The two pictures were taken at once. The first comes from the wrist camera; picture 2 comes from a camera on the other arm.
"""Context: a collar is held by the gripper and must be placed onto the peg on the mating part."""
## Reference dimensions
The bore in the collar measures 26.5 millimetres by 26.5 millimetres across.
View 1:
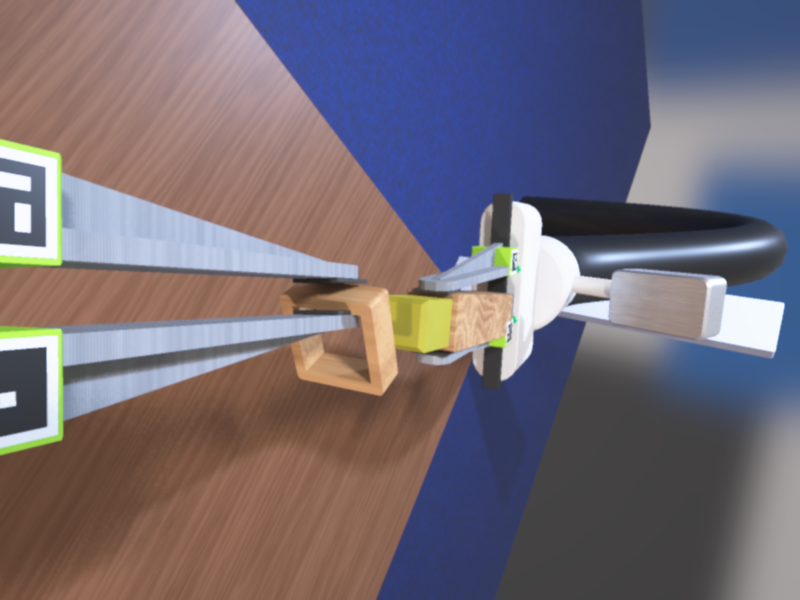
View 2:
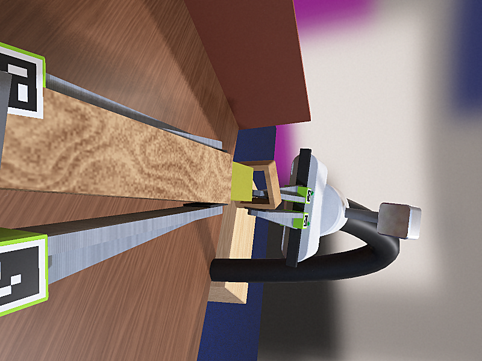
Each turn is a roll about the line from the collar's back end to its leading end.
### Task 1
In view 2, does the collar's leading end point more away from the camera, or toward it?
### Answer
toward
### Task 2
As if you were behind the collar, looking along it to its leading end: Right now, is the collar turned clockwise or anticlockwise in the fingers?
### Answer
clockwise
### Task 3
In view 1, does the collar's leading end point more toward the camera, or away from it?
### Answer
away
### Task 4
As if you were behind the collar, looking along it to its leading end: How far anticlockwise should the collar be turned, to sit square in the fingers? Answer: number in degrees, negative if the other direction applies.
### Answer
6.8
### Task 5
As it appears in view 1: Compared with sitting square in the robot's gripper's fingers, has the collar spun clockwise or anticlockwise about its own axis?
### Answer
clockwise
